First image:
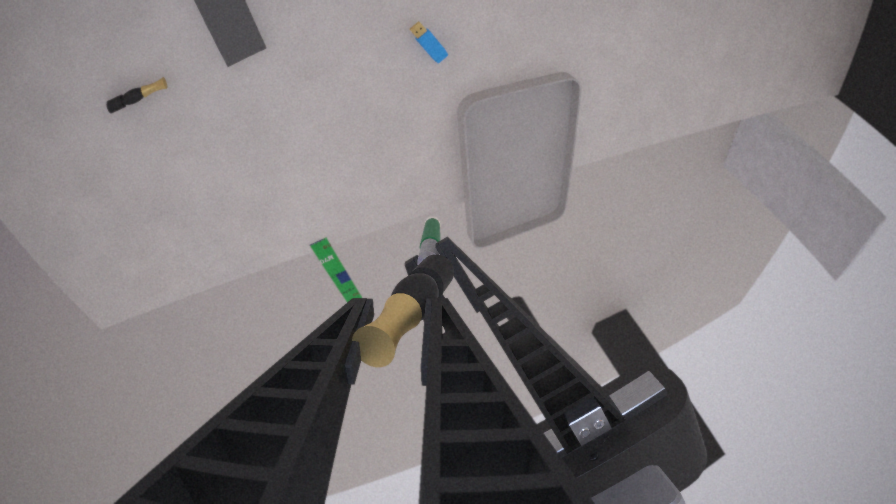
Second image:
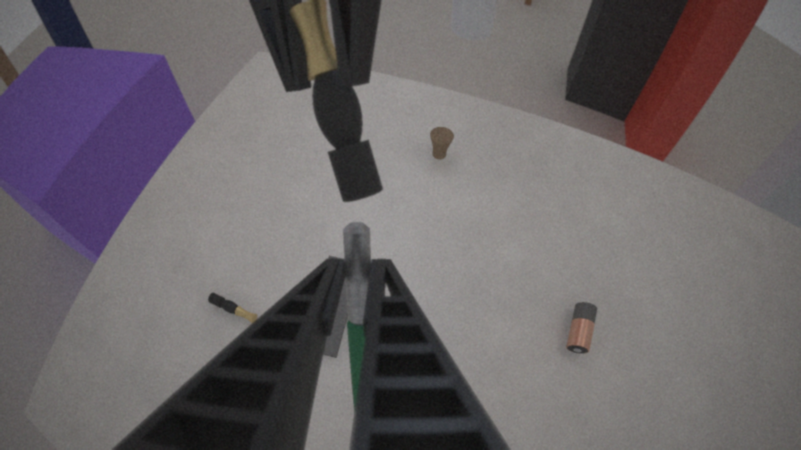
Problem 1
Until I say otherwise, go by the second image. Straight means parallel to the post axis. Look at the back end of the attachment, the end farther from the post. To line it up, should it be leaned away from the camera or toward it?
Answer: Toward it
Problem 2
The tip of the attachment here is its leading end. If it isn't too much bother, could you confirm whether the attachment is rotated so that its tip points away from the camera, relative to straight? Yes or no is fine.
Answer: No
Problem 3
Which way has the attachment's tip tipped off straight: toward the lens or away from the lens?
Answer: Toward the lens, by 5°.
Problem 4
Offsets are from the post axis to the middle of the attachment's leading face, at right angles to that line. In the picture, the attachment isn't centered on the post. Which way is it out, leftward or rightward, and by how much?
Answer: Rightward, 2.3 mm
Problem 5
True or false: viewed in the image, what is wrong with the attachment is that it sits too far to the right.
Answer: True
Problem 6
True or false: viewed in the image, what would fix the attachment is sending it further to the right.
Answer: False
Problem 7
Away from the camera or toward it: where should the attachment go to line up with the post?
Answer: Away from it
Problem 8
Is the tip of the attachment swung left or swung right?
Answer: It's swung right.
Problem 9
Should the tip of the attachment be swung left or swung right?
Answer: It should be swung left.
